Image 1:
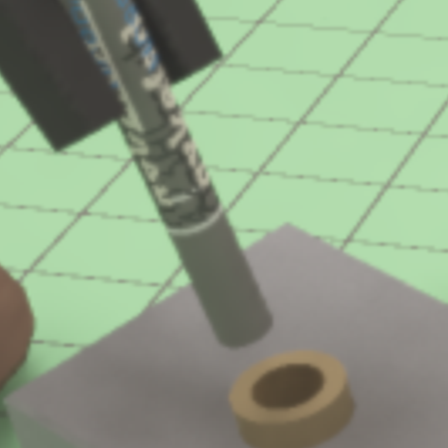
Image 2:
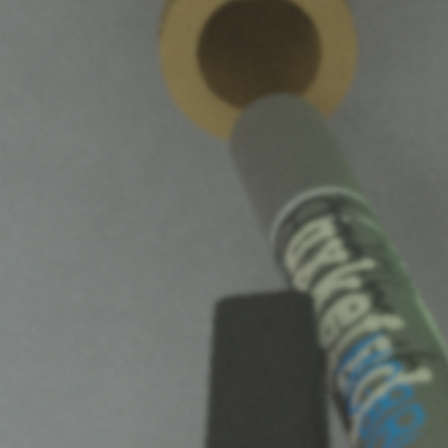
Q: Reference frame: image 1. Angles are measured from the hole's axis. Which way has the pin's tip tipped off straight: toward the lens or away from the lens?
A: Away from the lens, by 2°.
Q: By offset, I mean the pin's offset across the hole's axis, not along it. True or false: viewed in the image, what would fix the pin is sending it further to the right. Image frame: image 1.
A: True
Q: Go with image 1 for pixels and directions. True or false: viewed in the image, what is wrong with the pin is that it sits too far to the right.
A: False
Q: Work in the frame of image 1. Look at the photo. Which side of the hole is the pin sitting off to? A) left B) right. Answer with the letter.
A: A
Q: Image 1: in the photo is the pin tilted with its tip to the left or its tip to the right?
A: right
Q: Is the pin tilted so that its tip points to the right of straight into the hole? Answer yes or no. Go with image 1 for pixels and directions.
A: yes
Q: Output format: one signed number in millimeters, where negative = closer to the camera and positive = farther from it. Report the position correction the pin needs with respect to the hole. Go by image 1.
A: -3.0
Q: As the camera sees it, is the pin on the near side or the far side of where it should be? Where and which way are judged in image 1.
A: the far side
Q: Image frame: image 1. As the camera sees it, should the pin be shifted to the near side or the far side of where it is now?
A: the near side
